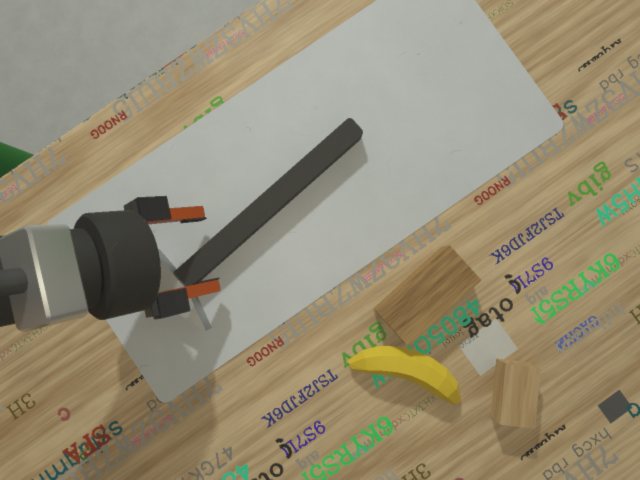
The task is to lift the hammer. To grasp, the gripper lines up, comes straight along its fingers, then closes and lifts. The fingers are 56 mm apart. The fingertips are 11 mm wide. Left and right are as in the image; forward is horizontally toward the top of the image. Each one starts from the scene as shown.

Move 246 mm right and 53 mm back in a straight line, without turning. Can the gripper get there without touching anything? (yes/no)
no

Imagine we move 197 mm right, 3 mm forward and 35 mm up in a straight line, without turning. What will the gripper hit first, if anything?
Nothing

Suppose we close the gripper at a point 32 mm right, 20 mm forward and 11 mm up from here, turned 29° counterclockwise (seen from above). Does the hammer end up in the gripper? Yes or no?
No
